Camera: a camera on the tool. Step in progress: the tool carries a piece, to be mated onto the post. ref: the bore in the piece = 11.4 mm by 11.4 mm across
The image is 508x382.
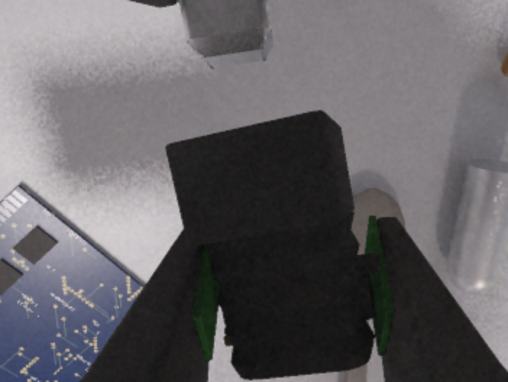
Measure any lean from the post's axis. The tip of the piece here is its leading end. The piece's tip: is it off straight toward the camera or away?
Away, by 3°.
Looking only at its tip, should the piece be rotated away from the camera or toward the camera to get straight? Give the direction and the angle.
Toward the camera, 3°
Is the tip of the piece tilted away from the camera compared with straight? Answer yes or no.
yes
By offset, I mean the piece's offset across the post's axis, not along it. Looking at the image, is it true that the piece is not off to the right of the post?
No
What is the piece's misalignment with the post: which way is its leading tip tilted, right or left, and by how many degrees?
Left, 2 degrees
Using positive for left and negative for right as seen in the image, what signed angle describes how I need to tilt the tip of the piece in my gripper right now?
-2°
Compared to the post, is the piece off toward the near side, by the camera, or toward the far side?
Toward the near side, 4.0 mm.
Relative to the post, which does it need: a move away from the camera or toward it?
away
